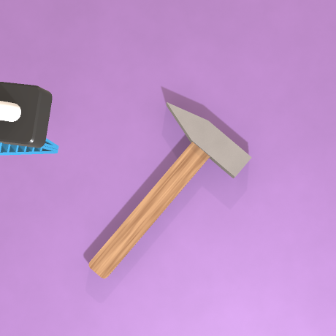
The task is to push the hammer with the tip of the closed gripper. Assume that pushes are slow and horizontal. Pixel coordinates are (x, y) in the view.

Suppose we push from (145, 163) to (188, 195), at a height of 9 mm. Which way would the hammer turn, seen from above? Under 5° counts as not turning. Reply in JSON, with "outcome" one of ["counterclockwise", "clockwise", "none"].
{"outcome": "counterclockwise"}
